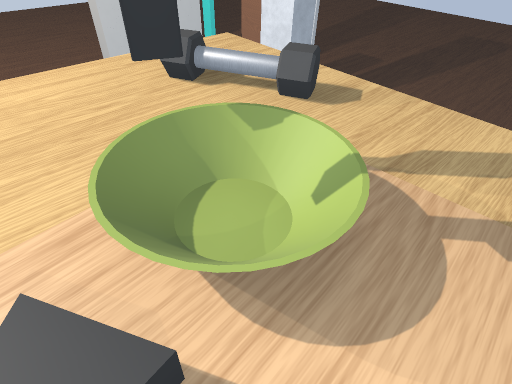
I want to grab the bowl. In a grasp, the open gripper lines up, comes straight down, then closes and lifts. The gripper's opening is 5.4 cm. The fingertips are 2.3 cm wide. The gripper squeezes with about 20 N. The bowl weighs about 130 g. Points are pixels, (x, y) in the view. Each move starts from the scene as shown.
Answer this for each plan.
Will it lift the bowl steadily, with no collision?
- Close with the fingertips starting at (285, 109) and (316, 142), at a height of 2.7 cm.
No
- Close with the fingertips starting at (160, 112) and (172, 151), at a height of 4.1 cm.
No
